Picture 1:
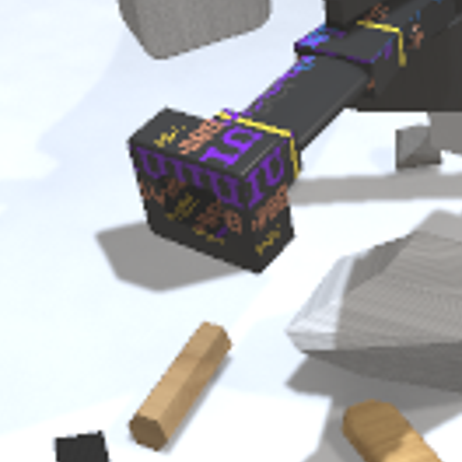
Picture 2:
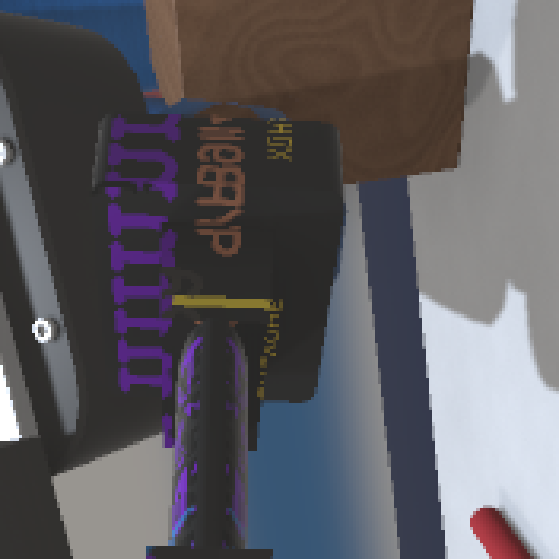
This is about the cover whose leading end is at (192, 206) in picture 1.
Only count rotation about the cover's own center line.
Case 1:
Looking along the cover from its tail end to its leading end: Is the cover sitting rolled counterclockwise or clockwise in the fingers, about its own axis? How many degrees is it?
0.0°
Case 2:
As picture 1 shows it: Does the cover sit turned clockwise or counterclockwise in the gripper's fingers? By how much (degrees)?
0.0°
